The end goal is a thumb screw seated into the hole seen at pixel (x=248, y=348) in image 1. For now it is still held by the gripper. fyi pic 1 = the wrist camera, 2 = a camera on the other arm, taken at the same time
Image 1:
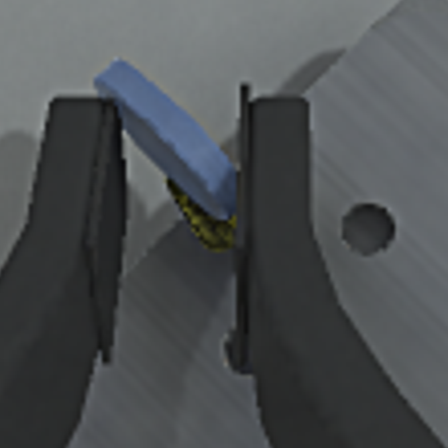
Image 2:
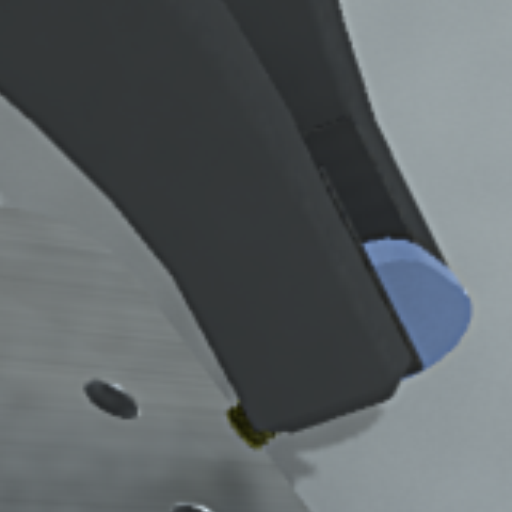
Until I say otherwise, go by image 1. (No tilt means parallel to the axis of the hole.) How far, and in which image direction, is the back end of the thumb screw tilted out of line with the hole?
9° to the left
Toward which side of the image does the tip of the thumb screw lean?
Right
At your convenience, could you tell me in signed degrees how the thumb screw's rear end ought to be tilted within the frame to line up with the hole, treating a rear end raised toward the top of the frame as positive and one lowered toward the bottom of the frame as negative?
-20°
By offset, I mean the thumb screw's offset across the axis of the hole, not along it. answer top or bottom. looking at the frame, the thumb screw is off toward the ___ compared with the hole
top
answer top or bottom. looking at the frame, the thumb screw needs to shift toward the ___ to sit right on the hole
bottom
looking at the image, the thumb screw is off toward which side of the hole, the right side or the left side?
the left side
